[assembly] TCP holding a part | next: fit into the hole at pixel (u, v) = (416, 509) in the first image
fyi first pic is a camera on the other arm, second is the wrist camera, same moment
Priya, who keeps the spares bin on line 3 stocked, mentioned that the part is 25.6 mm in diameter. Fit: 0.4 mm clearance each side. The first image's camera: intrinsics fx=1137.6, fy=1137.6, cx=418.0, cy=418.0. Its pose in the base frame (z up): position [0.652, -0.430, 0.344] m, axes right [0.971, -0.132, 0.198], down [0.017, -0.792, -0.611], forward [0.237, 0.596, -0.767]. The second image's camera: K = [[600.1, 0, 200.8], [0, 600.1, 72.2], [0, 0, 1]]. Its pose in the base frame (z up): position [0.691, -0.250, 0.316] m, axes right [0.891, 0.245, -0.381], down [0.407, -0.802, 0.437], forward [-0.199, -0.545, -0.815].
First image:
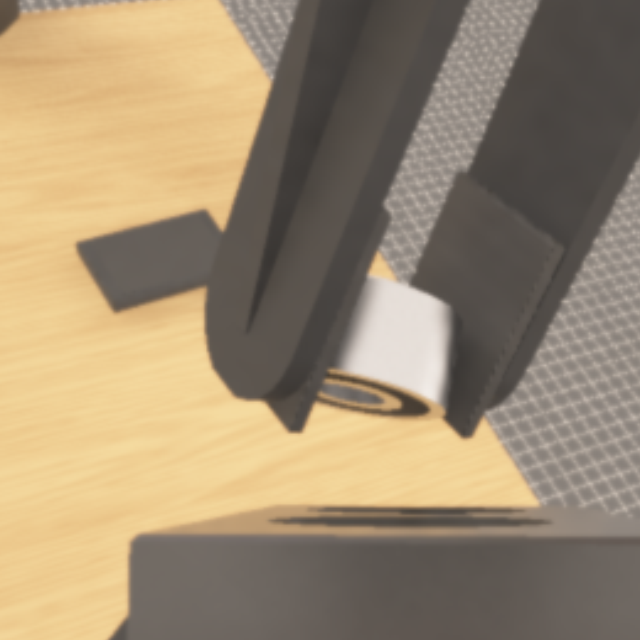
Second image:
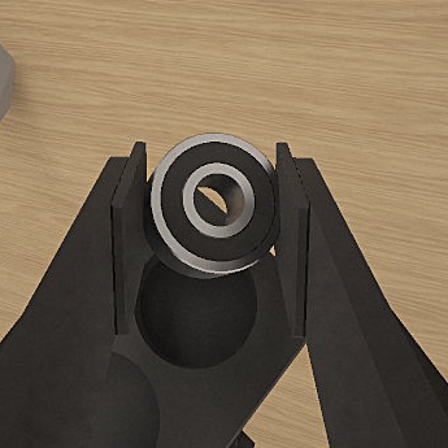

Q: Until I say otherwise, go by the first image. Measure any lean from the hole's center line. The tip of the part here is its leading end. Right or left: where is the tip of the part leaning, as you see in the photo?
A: left
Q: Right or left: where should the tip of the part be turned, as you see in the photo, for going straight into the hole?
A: right
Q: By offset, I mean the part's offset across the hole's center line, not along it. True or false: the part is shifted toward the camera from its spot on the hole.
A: False
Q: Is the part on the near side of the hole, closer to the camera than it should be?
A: No
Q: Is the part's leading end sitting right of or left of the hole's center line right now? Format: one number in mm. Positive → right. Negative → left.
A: -8
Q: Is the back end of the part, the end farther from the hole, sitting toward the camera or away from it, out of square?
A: Away from it
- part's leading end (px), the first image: (349, 394)
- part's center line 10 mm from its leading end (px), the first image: (365, 322)
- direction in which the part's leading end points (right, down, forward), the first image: [-0.20, 0.96, -0.19]
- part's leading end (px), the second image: (203, 211)
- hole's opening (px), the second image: (195, 300)
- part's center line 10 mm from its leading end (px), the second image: (215, 202)
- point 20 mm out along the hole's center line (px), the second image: (192, 293)
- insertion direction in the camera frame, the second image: [0.02, 0.40, 0.91]
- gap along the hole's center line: 15 mm
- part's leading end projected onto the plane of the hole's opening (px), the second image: (204, 224)
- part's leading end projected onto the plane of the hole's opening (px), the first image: (348, 506)
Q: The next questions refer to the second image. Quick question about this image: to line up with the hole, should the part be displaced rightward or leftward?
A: It should be displaced leftward.
